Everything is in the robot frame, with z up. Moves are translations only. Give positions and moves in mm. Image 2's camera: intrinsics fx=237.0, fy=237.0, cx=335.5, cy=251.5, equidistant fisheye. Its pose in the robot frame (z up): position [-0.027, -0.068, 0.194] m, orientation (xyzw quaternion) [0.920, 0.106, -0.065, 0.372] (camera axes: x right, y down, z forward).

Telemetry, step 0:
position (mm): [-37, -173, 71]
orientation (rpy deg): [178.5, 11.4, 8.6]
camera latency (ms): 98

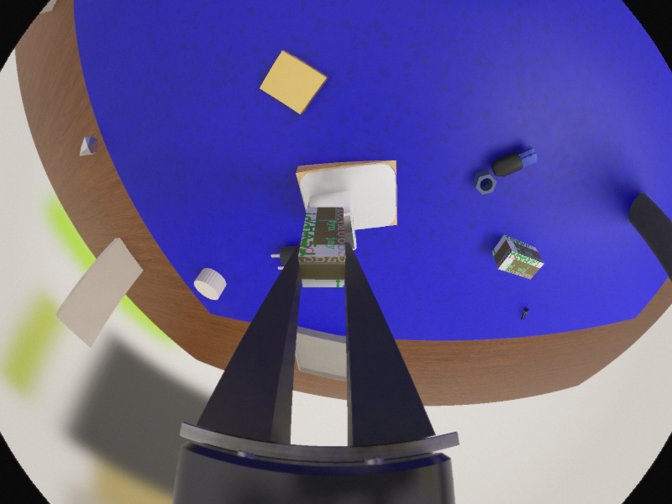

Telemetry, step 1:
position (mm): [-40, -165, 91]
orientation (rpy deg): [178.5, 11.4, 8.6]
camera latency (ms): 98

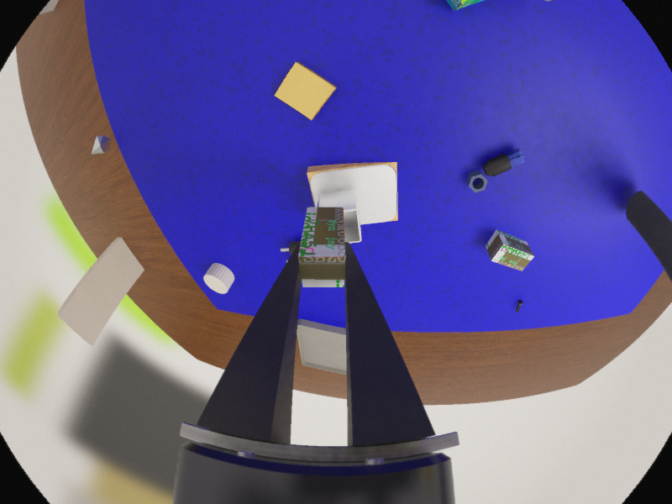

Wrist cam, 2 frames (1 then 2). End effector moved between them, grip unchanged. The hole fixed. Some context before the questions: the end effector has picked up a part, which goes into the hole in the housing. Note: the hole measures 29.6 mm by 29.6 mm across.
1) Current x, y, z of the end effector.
[-40, -165, 91]

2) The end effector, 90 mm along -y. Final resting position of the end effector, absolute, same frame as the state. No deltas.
[-40, -255, 91]

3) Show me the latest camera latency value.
98 ms
